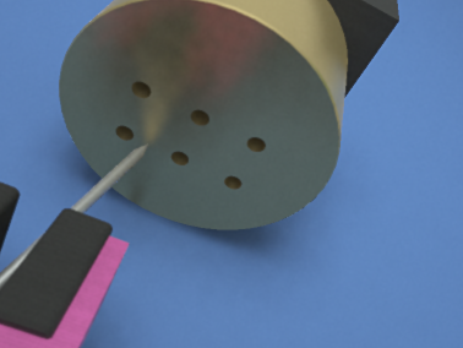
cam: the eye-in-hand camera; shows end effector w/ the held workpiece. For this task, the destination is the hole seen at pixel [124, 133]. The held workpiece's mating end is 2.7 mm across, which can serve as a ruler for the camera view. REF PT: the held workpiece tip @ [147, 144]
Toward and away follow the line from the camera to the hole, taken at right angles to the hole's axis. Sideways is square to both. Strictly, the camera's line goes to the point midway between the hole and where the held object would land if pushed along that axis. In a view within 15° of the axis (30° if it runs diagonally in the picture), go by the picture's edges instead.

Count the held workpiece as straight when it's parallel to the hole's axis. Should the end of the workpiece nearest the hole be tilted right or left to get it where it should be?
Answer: left

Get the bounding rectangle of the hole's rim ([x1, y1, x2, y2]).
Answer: [115, 125, 133, 140]

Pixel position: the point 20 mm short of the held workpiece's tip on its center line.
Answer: [91, 197]

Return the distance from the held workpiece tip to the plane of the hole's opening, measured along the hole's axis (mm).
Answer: 0.2

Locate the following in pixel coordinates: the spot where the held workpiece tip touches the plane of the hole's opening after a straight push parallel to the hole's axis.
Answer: [148, 144]

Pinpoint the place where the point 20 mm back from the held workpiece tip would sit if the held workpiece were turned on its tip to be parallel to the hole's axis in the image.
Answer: [112, 203]

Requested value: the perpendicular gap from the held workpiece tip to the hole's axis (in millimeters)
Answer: 6.0
